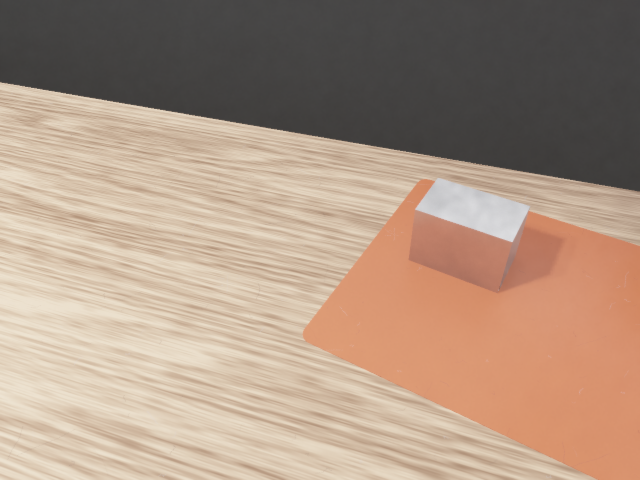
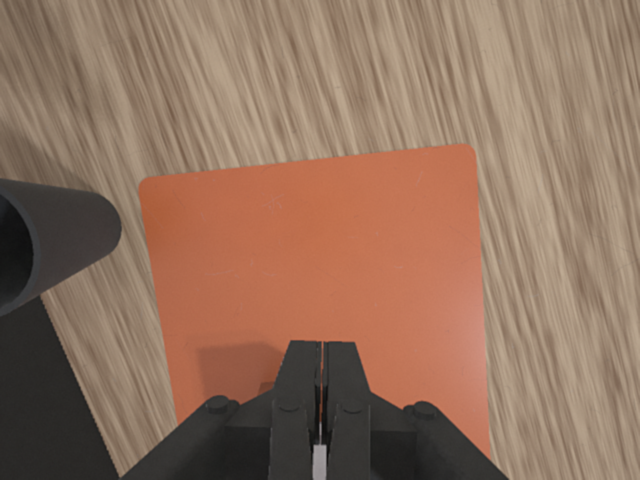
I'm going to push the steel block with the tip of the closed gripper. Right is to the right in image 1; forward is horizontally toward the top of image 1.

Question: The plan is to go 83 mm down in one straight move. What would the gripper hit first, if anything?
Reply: Nothing
